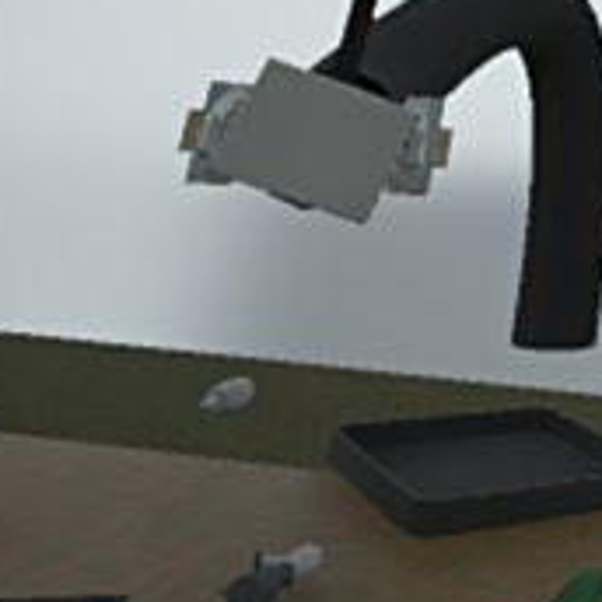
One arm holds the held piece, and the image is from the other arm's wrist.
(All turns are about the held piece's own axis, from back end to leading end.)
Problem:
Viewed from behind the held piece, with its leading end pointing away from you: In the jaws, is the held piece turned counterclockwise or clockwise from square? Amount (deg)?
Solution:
16° counterclockwise

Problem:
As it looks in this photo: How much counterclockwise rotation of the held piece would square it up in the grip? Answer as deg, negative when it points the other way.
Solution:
16
